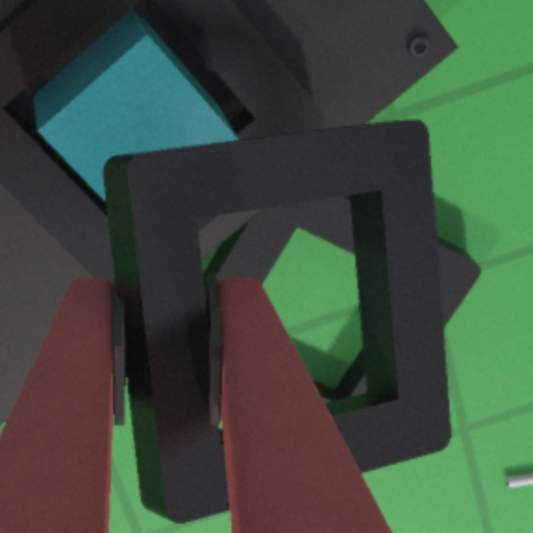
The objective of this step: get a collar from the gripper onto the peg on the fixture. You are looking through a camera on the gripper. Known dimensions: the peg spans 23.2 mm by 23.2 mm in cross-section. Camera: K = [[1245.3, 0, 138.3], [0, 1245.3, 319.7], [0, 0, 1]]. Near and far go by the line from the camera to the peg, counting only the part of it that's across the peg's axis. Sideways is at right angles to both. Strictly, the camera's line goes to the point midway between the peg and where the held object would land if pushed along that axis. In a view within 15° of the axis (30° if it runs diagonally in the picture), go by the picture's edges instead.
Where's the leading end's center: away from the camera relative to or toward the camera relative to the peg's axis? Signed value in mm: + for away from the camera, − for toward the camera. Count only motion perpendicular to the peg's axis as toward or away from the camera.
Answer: 21
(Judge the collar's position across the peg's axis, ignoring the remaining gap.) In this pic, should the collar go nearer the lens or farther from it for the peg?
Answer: Nearer
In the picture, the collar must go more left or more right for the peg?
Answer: More left
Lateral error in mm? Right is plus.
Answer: 8 mm
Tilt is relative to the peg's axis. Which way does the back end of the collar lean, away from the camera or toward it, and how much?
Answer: Toward the camera, 10 degrees.
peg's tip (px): (139, 134)
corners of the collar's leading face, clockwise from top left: (99, 156), (394, 120), (419, 439), (141, 515)
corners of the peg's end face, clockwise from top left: (37, 131), (147, 34), (238, 138), (131, 228)
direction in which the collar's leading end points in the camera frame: [-0.46, -0.08, 0.88]
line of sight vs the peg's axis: 19°
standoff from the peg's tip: 34 mm
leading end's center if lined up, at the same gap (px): (168, 211)
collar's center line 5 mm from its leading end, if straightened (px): (280, 325)
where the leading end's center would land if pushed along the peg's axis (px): (230, 222)
